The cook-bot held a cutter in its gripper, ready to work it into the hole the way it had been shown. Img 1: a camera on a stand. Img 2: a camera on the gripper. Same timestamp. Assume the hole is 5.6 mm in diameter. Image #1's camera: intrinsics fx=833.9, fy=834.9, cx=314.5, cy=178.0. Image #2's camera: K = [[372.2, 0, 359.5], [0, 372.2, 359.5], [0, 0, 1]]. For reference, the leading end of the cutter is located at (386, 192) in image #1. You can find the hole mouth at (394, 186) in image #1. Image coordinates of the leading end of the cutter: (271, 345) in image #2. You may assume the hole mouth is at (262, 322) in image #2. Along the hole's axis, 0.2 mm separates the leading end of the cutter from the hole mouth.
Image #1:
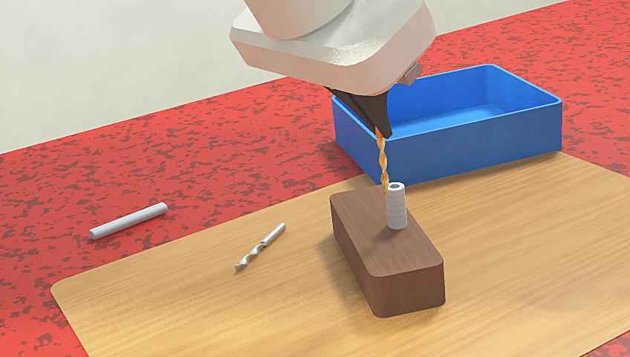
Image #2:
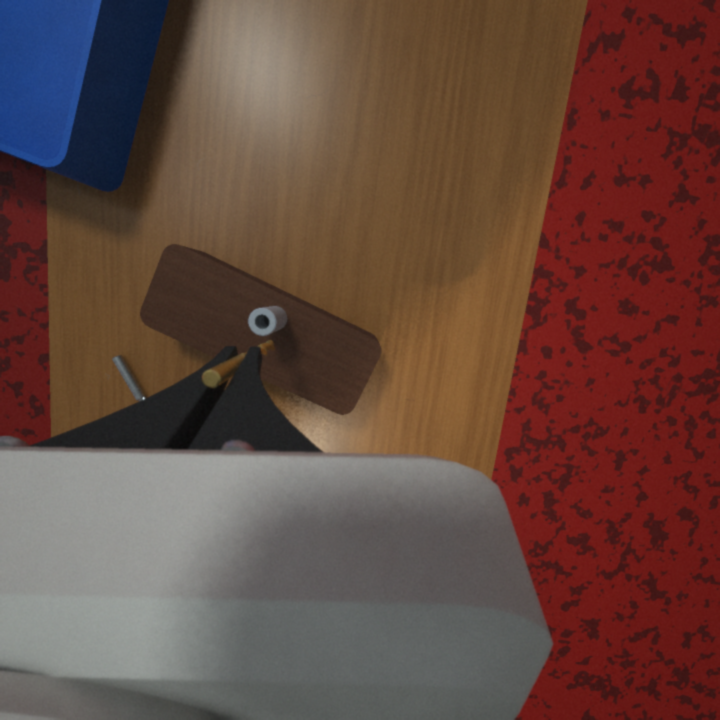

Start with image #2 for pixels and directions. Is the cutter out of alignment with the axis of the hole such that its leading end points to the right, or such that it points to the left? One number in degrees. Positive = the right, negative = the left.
2
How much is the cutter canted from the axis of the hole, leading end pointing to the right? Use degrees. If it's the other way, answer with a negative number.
2
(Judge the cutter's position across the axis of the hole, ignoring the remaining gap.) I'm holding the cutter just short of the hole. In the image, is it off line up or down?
down
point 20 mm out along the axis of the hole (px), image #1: (391, 152)
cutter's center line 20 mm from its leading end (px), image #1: (382, 158)
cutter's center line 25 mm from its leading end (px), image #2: (252, 356)
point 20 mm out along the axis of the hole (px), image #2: (247, 326)
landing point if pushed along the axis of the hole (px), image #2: (271, 345)
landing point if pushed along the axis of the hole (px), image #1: (386, 193)
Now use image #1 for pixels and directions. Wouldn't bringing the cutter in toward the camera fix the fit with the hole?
No
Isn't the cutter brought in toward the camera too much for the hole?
Yes
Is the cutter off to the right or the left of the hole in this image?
The left
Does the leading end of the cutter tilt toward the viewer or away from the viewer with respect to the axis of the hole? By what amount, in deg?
1° toward
